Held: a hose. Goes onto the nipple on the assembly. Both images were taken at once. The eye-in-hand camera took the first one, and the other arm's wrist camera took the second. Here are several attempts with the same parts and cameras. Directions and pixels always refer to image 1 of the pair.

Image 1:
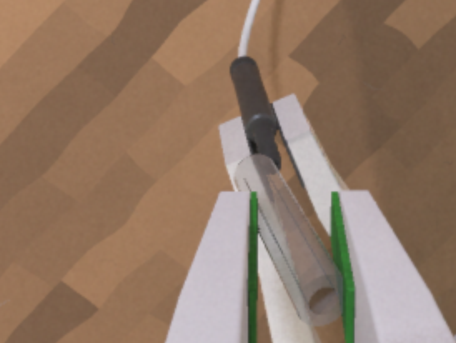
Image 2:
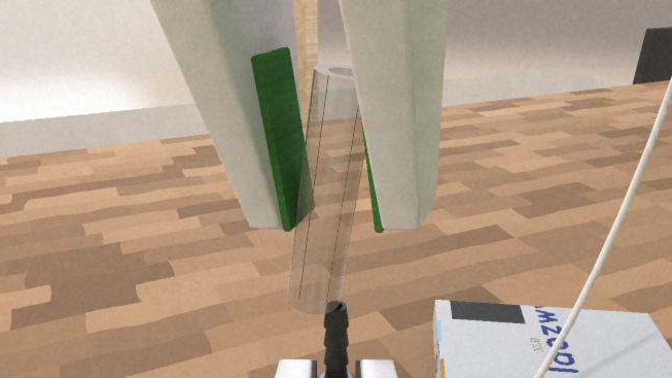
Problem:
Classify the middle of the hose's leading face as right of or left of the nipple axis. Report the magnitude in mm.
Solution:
left, 4.3 mm

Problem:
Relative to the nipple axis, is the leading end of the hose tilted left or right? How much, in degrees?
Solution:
left, 8°
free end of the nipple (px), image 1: (273, 166)

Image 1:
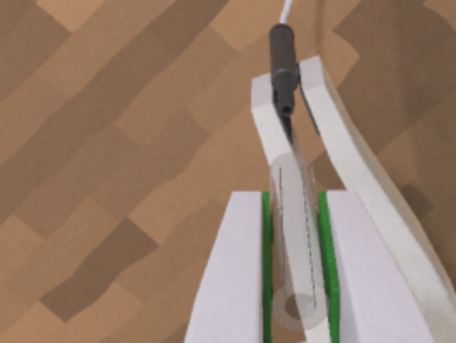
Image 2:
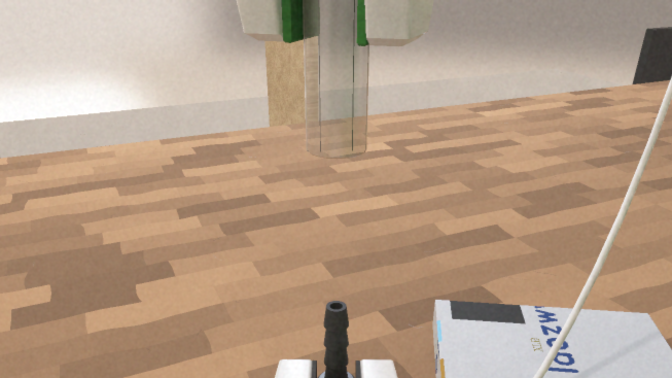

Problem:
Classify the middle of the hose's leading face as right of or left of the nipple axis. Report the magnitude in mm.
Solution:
0.0 mm

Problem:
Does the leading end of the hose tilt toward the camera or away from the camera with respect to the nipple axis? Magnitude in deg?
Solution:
0°

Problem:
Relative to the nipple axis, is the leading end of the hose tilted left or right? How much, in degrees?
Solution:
0°

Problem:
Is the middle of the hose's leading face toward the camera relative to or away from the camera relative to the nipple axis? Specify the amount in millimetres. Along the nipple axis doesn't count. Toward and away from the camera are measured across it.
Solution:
0.0 mm
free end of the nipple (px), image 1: (286, 110)

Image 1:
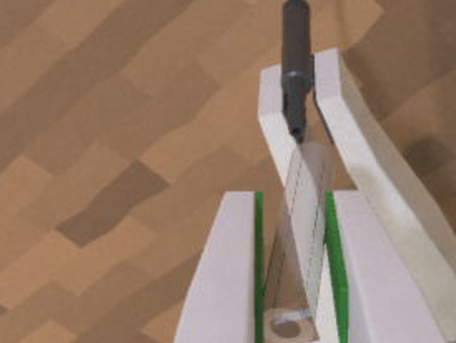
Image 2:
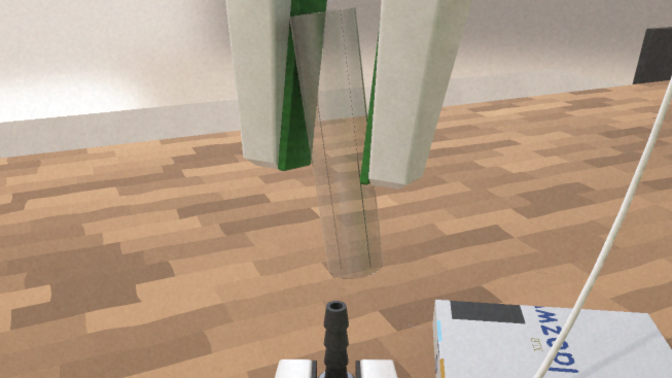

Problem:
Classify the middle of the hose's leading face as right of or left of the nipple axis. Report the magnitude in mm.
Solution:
right, 3.6 mm

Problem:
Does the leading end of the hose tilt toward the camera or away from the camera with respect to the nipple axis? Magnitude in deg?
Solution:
0°

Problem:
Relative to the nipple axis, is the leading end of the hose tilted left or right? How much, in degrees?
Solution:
right, 8°

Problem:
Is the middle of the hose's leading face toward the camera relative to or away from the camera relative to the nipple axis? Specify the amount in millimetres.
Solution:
0.0 mm
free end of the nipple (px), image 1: (296, 131)

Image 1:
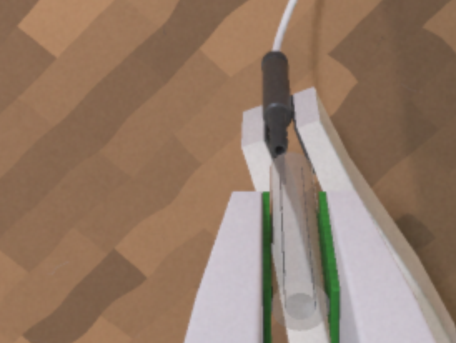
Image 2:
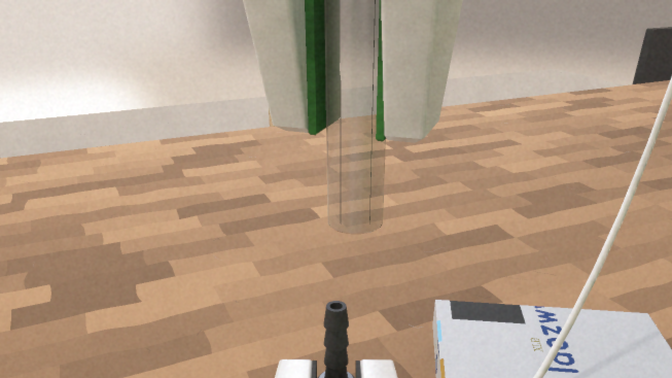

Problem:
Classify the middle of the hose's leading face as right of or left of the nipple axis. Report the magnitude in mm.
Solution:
right, 2.4 mm

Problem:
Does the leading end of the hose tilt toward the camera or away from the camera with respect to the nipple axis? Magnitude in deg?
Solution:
0°

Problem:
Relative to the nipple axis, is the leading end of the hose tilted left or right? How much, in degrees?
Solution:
0°

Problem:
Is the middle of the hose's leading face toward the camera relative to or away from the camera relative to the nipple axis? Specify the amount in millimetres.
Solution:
toward, 3.4 mm
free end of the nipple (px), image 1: (279, 150)
